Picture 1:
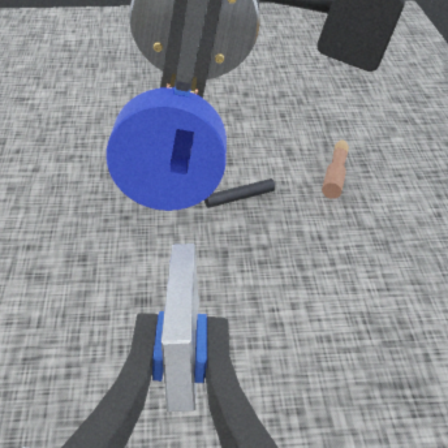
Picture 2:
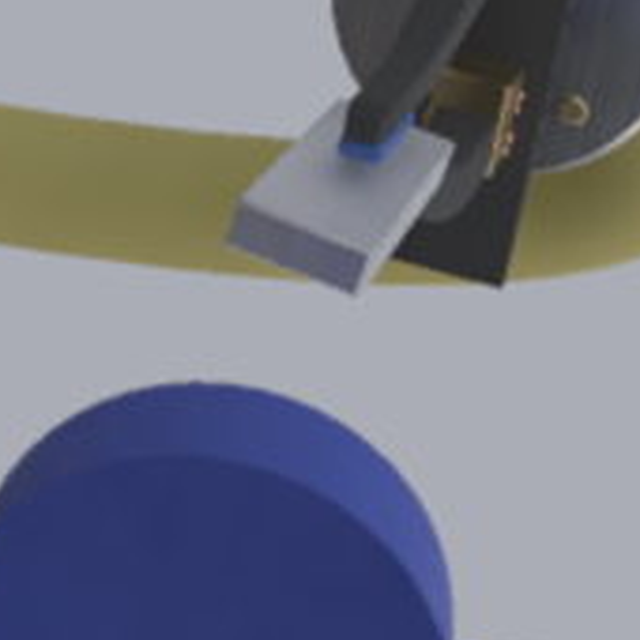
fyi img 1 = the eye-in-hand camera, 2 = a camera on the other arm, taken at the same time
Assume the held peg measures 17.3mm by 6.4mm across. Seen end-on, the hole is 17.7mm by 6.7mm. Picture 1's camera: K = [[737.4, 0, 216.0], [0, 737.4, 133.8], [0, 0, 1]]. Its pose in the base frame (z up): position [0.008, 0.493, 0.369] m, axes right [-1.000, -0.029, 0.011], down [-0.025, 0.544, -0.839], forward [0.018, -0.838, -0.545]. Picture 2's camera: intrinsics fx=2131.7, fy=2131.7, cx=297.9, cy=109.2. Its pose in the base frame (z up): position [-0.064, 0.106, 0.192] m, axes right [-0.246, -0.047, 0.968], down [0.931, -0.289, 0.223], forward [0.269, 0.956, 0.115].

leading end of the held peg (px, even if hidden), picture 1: (185, 272)
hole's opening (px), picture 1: (181, 152)
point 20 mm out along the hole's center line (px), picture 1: (177, 179)
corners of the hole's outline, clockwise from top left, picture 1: (176, 128), (195, 132), (186, 174), (168, 171)
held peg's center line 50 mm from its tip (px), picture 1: (178, 376)
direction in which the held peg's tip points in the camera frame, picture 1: [-0.01, -0.27, 0.96]
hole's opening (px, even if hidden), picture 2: (262, 558)
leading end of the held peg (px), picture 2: (297, 249)
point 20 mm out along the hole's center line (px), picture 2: (281, 463)
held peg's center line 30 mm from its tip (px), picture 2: (356, 179)
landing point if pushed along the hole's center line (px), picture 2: (242, 492)
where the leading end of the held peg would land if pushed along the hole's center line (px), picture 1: (197, 160)

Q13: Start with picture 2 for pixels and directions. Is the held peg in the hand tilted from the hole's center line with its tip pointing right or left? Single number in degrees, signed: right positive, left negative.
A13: -11

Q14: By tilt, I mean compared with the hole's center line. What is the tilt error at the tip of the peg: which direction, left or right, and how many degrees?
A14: Left, 11°

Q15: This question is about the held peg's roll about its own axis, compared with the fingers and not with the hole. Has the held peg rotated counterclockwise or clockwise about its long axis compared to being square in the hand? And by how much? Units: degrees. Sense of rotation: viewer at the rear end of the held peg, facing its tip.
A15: counterclockwise, 7°

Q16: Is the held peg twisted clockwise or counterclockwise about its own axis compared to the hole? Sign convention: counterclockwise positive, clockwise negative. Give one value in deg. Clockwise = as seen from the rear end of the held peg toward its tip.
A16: 14

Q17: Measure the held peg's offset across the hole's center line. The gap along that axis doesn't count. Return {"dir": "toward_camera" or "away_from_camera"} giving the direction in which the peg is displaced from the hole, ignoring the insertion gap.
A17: {"dir": "toward_camera"}

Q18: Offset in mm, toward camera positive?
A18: 5.8 mm
